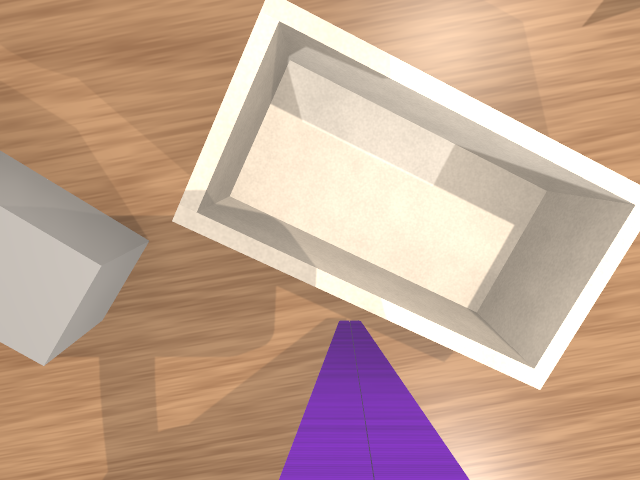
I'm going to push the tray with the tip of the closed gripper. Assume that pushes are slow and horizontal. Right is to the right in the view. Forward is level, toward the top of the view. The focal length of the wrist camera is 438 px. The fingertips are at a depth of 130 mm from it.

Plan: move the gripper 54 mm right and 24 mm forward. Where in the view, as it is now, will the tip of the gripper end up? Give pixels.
[537, 246]

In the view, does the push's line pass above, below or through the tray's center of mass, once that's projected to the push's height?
Below it

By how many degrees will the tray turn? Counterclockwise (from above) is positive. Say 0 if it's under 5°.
28

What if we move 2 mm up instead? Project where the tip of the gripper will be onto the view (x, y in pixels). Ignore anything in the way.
[349, 327]

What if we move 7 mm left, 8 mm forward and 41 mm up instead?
[328, 366]

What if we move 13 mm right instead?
[393, 324]

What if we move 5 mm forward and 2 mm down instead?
[349, 307]

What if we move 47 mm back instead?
[347, 466]
